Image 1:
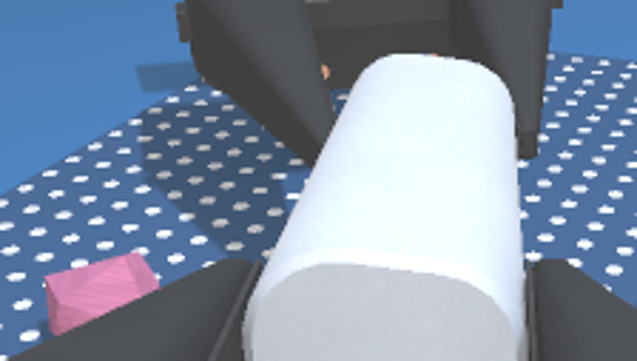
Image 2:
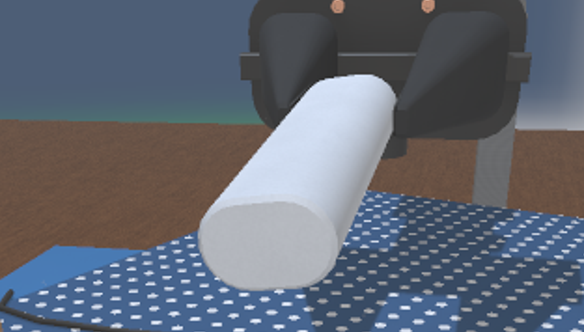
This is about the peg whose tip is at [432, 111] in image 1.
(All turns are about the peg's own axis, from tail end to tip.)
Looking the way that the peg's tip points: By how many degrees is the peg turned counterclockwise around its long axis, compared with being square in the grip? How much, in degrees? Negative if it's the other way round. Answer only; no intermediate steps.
-8
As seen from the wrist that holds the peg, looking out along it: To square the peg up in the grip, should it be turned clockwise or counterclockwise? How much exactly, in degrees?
counterclockwise, 8°
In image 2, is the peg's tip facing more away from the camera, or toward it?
toward
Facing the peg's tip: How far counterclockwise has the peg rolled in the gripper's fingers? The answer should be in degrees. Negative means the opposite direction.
8
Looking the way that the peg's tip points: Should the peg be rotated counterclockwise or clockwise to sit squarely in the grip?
counterclockwise
